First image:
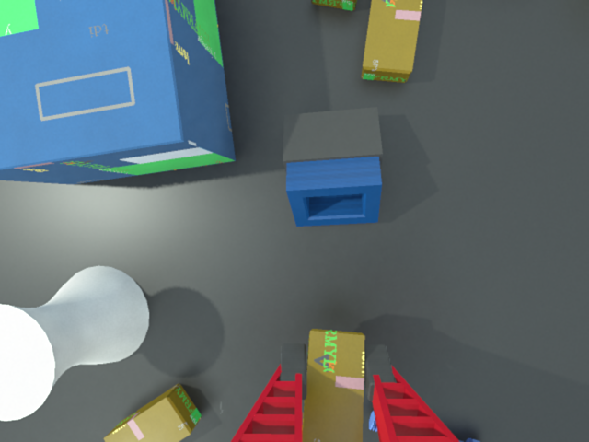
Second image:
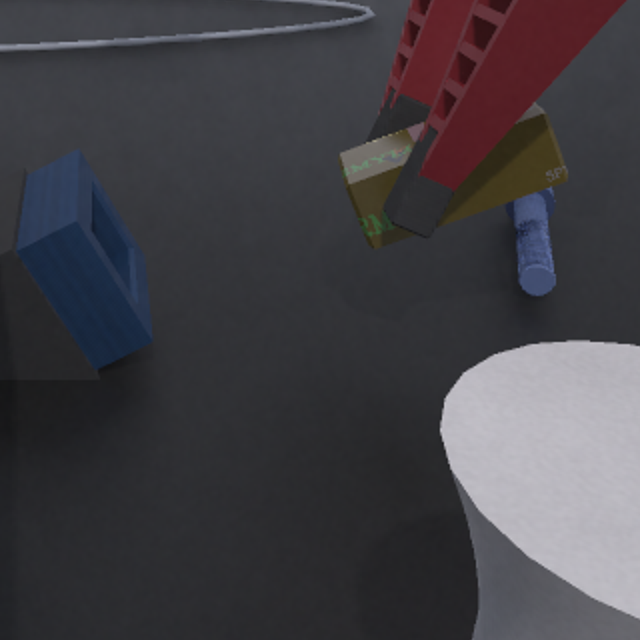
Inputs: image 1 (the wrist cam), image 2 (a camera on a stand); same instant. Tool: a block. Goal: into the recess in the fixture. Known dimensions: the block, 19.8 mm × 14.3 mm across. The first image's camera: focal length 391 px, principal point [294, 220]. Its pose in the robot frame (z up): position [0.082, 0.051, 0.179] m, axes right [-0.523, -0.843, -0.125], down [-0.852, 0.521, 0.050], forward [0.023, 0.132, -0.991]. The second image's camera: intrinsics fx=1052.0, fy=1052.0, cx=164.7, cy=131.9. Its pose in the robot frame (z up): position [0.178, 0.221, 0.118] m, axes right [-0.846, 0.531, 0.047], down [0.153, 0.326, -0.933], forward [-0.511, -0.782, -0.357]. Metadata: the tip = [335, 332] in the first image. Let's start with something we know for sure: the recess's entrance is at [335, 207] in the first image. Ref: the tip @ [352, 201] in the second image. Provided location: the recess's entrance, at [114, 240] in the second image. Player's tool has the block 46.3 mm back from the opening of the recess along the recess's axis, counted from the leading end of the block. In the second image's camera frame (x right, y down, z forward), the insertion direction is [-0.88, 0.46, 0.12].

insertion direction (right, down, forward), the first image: [0.01, -0.88, 0.47]
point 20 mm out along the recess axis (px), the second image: [201, 195]
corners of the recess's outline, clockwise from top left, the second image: [93, 184], [132, 246], [136, 299], [93, 232]
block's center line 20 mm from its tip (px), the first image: [332, 389]
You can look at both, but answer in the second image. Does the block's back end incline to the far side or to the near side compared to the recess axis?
near side
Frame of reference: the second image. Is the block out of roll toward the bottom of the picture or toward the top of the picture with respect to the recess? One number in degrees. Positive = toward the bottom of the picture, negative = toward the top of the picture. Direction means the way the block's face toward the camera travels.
-8
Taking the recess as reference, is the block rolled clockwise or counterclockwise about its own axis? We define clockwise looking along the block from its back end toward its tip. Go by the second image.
clockwise
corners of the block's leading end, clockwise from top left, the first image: [312, 328], [362, 333], [357, 336], [311, 332]
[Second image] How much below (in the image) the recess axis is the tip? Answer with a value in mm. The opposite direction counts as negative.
14.5
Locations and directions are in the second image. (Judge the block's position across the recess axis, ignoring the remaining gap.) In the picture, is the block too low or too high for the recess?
It's too low in the picture.
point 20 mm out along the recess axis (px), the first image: [336, 253]
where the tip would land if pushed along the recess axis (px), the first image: [332, 225]
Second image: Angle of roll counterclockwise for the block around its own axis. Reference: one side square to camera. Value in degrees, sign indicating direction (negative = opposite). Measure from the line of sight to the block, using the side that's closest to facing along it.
21
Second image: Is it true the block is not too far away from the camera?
No
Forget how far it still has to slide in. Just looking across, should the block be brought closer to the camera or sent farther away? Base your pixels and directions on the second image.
closer
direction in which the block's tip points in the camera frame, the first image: [0.09, -0.92, 0.38]
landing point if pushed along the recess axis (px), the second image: [149, 301]
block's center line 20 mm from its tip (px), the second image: [448, 166]
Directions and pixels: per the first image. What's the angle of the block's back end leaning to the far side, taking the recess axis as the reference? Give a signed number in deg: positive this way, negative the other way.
5
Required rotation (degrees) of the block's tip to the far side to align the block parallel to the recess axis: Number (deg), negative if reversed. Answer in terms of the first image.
5
